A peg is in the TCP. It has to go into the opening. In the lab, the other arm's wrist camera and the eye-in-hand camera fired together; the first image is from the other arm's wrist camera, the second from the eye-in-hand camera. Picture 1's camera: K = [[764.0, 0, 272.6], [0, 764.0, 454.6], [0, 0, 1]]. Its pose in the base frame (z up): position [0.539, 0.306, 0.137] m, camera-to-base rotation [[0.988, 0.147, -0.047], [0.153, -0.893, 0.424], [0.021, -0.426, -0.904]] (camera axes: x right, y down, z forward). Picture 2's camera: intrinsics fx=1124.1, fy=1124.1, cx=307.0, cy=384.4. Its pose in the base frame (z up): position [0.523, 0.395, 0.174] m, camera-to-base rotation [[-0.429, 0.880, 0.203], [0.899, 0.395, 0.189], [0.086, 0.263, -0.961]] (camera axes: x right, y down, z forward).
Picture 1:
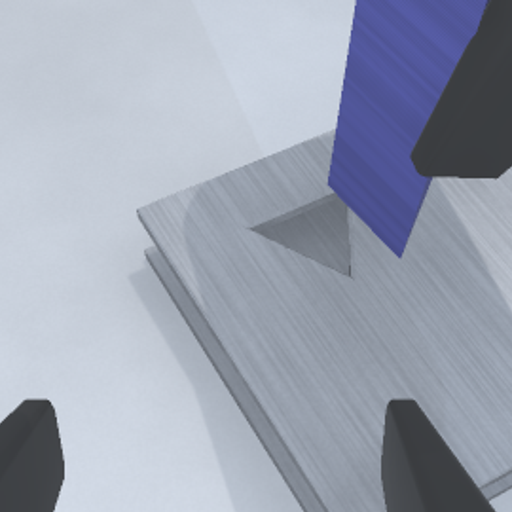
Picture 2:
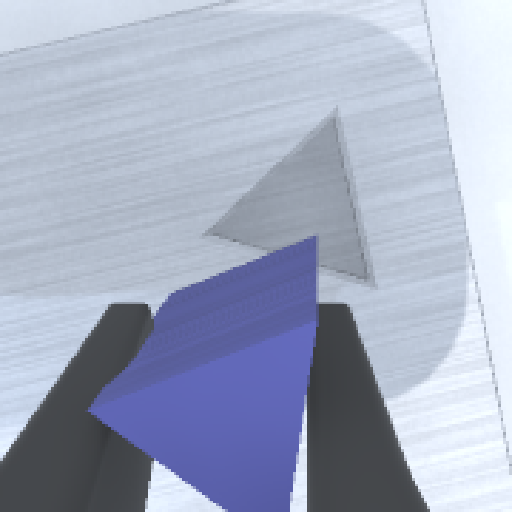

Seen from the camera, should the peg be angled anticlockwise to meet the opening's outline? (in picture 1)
Yes
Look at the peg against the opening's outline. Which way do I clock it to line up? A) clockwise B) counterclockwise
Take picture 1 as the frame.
B
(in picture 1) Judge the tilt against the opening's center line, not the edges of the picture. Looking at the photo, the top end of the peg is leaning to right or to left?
right
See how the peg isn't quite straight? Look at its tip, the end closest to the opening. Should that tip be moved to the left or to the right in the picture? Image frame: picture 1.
Right
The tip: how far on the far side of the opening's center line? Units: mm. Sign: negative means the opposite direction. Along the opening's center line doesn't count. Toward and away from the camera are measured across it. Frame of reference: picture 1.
-1
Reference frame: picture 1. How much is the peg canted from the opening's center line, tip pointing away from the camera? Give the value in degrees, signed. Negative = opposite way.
5
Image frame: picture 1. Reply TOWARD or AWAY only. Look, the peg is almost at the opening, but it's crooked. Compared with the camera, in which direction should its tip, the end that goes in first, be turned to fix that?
TOWARD
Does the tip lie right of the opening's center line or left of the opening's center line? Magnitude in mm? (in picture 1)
13 mm right
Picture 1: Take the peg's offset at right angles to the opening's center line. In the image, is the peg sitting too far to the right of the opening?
Yes
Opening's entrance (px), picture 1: [315, 227]
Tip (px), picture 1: [387, 205]
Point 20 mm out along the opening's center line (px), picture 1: [323, 150]
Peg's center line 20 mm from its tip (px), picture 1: [408, 127]
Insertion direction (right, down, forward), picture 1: [-0.02, 0.43, 0.90]
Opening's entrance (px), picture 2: [305, 212]
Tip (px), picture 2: [260, 306]
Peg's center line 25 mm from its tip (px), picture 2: [249, 348]
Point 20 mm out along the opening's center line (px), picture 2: [319, 231]
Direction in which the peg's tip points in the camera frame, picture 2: [0.01, -0.25, 0.97]
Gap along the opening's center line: 10 mm
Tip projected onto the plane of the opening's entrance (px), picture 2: [257, 292]
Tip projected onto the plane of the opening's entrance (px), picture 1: [379, 241]
